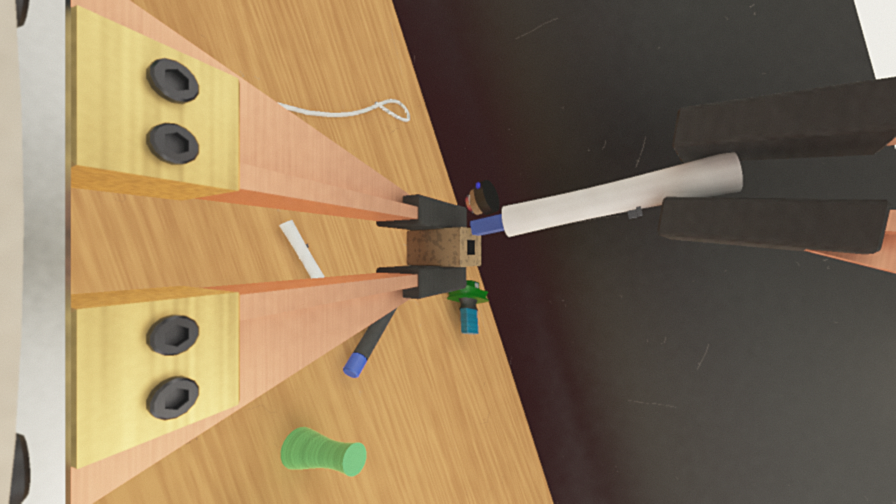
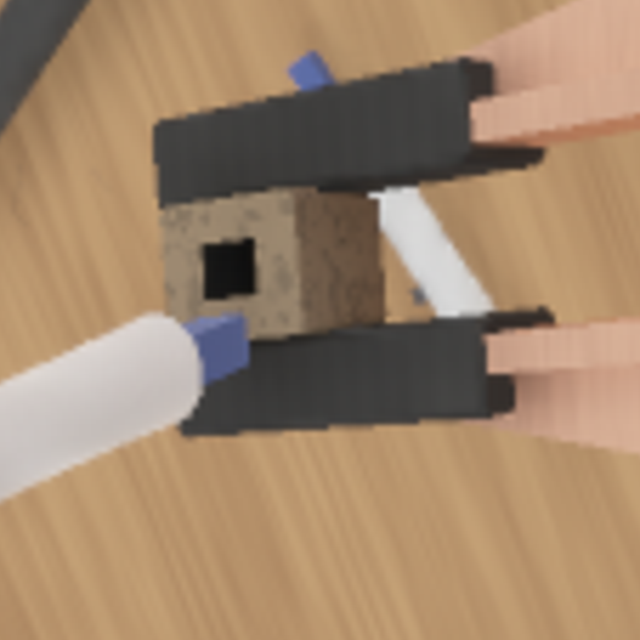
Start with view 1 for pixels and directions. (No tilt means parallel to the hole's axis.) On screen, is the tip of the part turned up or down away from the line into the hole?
down
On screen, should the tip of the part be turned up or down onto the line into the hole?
up
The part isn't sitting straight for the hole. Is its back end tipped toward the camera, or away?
Away
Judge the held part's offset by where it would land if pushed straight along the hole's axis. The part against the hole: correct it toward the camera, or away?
toward the camera
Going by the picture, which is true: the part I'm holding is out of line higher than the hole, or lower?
higher
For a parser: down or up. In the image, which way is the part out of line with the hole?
up
